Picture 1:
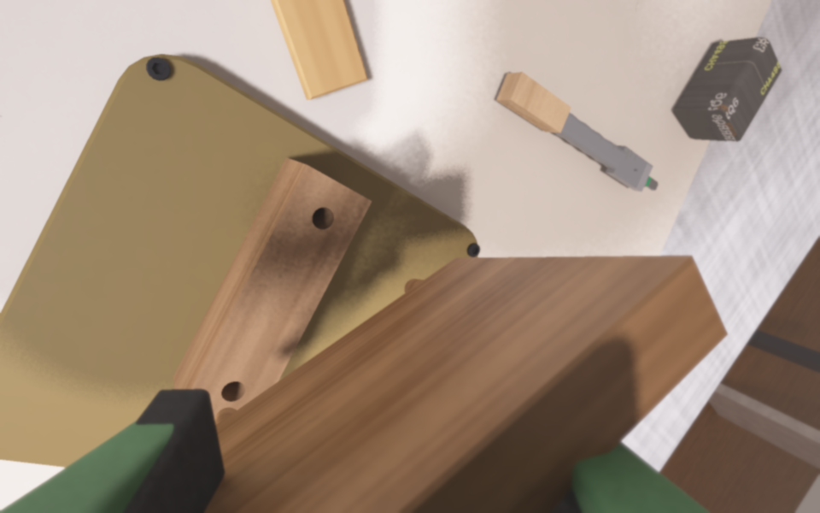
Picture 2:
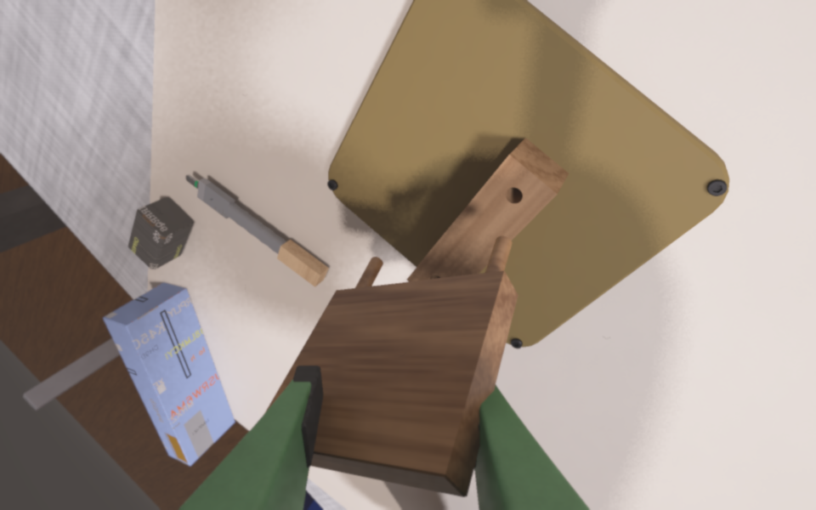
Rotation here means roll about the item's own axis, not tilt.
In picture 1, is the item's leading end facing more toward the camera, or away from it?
away

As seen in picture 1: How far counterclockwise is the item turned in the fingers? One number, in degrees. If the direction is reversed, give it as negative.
31

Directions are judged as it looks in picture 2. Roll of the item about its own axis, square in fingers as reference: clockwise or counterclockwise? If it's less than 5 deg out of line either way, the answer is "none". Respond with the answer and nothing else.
counterclockwise

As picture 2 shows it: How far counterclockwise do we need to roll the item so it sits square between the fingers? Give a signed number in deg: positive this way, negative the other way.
-31

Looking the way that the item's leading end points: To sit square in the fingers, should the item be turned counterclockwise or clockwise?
clockwise
